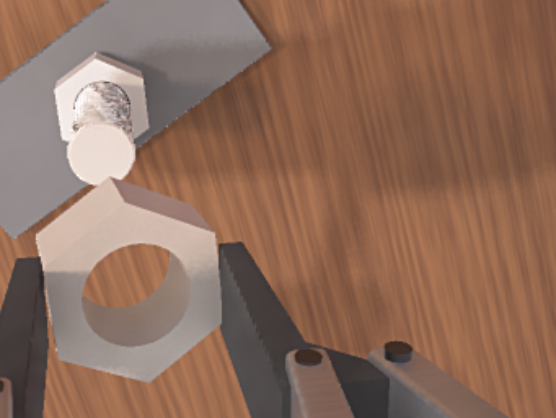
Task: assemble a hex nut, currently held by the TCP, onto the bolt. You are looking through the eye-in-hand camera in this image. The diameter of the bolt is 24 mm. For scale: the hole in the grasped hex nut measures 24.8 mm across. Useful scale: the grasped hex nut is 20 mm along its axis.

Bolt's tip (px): x=101, y=154
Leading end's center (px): x=121, y=261
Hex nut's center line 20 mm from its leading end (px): x=137, y=295
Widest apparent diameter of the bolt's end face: 63 px
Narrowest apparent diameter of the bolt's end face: 60 px
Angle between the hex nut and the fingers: 8°
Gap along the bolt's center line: 8.65 cm
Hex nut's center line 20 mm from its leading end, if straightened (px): x=122, y=296
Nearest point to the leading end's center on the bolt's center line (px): x=100, y=249
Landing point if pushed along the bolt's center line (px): x=116, y=163
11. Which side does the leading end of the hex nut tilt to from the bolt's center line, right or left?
Left
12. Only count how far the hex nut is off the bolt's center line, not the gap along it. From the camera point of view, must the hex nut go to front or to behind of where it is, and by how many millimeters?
To front, 3.4 mm
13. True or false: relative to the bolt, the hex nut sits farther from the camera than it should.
True
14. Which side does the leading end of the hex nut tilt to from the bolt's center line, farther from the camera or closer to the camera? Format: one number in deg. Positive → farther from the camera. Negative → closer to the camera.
0
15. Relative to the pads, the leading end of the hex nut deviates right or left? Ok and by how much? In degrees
Left, 8°
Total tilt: 9°
